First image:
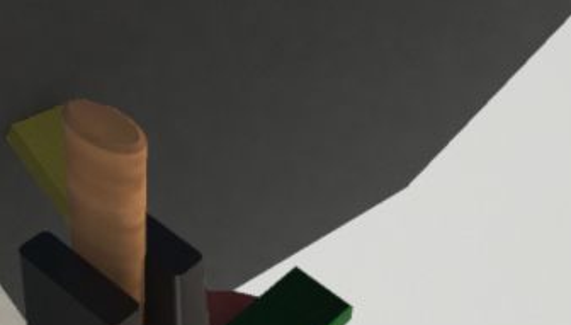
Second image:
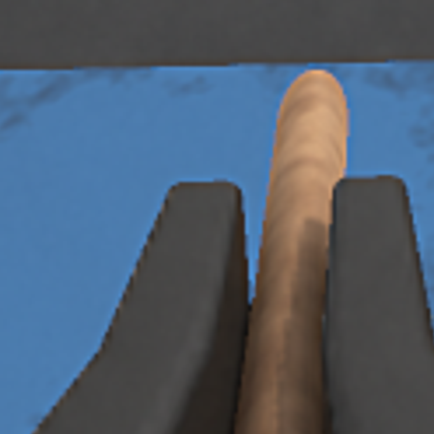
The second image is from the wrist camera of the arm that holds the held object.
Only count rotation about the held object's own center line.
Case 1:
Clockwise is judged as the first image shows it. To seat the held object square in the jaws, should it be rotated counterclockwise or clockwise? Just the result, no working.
clockwise
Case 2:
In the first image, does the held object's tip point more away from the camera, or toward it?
toward
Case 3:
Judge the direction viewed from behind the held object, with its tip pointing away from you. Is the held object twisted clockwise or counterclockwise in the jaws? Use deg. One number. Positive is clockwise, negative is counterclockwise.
8.4
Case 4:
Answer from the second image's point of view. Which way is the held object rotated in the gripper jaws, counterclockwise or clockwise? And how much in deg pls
clockwise, 8.4°
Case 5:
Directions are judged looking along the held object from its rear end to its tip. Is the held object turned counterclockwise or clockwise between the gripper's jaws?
clockwise
